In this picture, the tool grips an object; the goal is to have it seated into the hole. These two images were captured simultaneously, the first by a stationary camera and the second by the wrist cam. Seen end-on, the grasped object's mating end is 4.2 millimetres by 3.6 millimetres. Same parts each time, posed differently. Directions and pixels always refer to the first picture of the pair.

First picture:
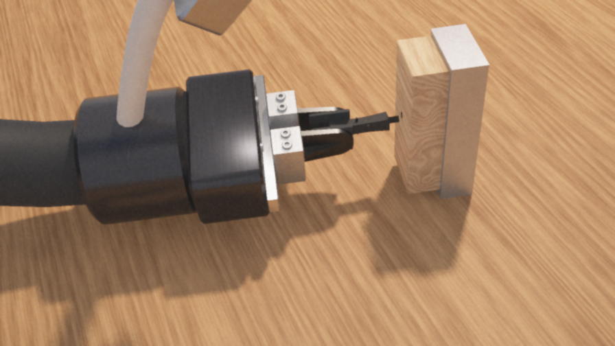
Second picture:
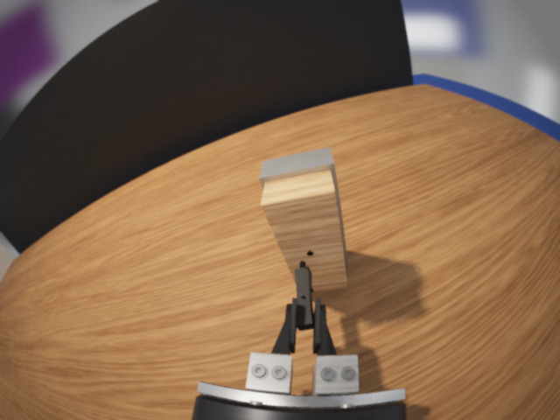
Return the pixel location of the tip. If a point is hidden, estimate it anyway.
(398, 119)
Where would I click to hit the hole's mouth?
(401, 115)

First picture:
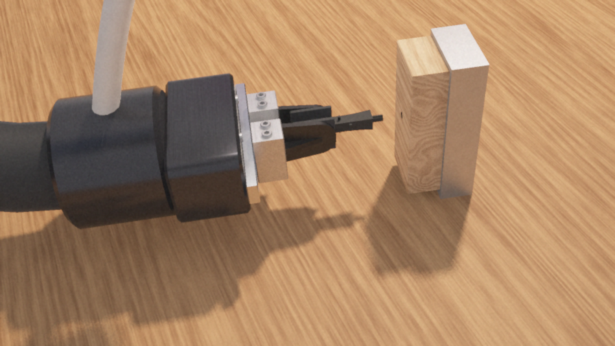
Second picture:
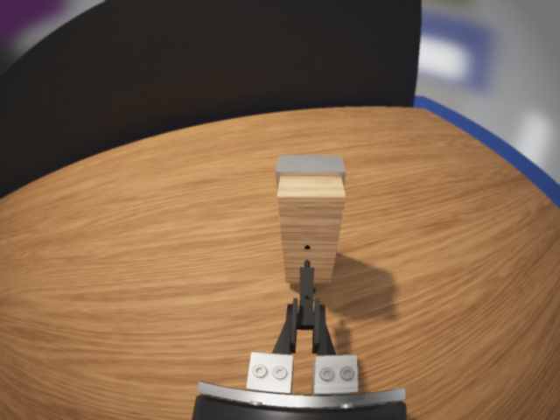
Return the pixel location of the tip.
(382, 117)
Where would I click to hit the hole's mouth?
(401, 115)

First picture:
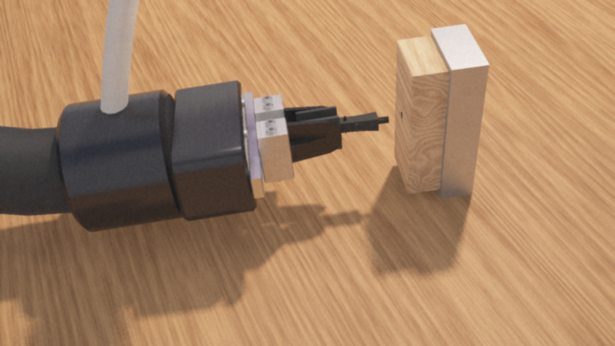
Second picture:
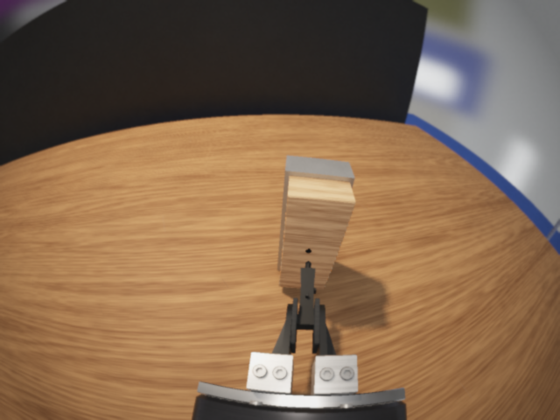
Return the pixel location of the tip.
(388, 120)
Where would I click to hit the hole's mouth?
(401, 115)

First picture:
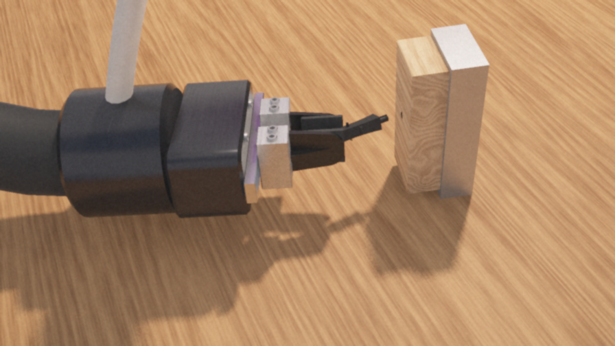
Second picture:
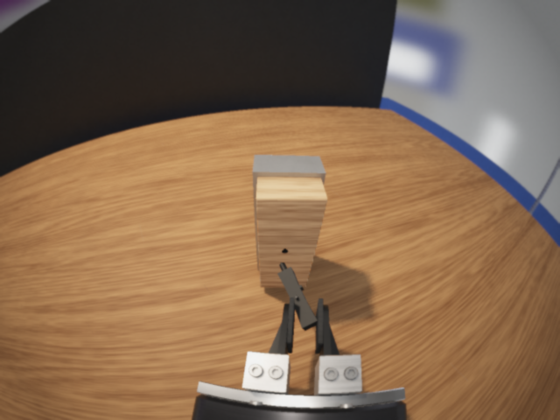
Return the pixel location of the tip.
(387, 118)
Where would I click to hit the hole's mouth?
(401, 115)

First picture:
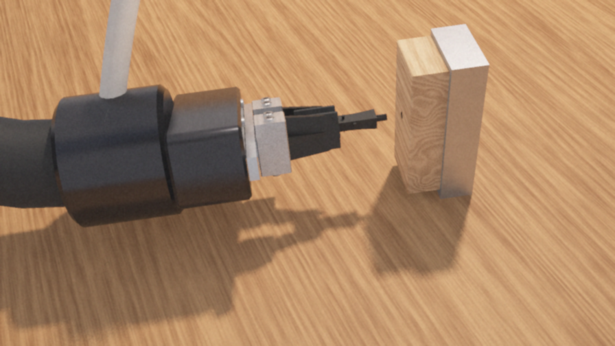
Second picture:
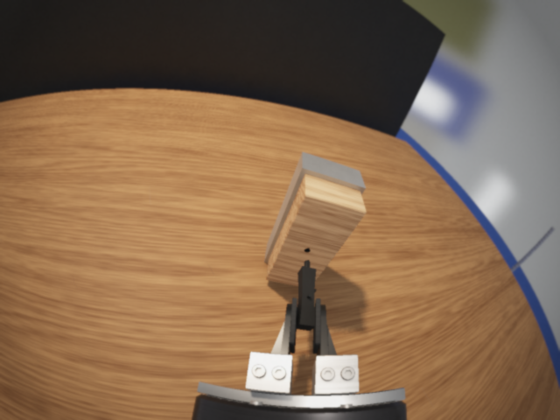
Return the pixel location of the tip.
(386, 117)
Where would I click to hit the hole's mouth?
(401, 115)
